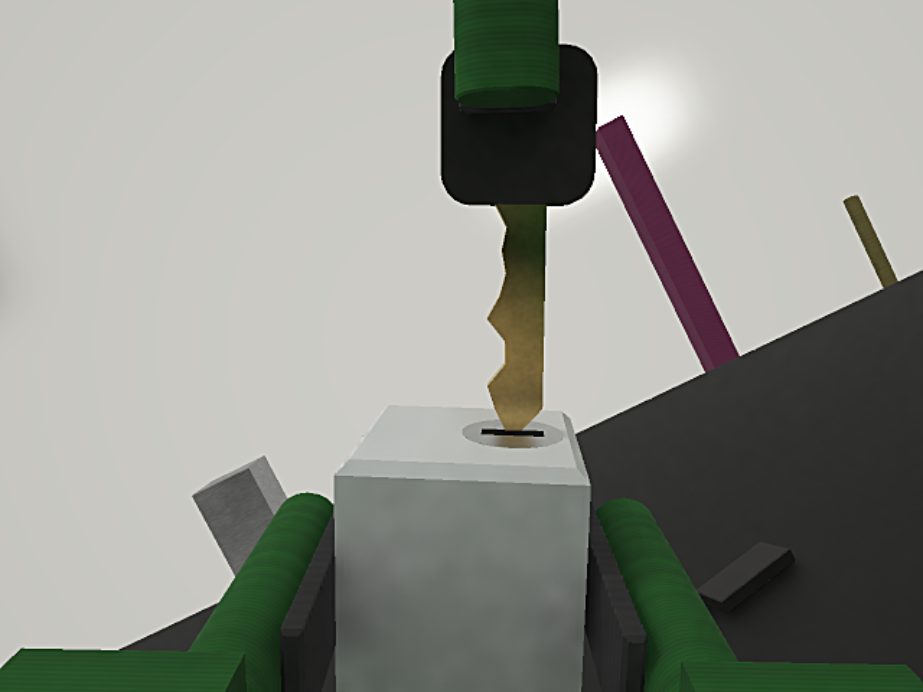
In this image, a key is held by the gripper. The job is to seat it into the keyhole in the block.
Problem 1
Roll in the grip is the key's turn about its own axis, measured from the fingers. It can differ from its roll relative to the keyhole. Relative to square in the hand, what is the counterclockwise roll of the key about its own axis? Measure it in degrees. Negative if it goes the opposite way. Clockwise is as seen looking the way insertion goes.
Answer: +3
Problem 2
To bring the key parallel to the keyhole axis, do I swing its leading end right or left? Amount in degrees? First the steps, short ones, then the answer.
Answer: Leading end at [513, 428]
30 mm back along its center line: [516, 208]
If it were straight, that would be at [519, 207]
The difference has a component of 3.0 px left
At about 7.55 px/mm, that's 3.0 / 7.55 = 0.4 mm
Its tail end leans asin(0.4 / 30) = 1° that way, so its leading end points right
Answer: left, 1 degree
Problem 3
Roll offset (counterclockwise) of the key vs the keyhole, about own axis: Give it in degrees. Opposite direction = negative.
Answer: +3
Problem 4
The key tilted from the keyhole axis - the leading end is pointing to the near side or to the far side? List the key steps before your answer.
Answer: If it were straight, the key would be seen about 74° from end-on
It's seen about 76° from end-on
Its tail end leans 76 - 74 = 2° to the far side, so its leading end points to the near side
Answer: near side
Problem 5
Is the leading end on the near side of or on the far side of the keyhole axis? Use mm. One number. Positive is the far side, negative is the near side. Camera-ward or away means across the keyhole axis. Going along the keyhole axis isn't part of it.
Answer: +1.7
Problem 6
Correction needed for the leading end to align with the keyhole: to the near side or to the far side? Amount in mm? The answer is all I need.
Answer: near side, 1.7 mm
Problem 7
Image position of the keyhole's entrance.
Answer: [512, 433]
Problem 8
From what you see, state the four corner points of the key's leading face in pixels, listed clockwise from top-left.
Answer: [504, 426], [520, 426], [522, 430], [504, 430]
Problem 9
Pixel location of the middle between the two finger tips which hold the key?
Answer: [507, 115]
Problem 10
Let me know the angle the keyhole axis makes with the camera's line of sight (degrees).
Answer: 74 degrees
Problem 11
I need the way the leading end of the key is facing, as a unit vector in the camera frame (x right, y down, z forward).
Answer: [-0.01, 0.99, 0.11]
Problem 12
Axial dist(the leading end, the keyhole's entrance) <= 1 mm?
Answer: yes
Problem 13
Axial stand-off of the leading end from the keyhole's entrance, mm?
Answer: 0.2 mm
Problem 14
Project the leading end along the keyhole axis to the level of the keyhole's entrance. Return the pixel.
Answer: [512, 429]
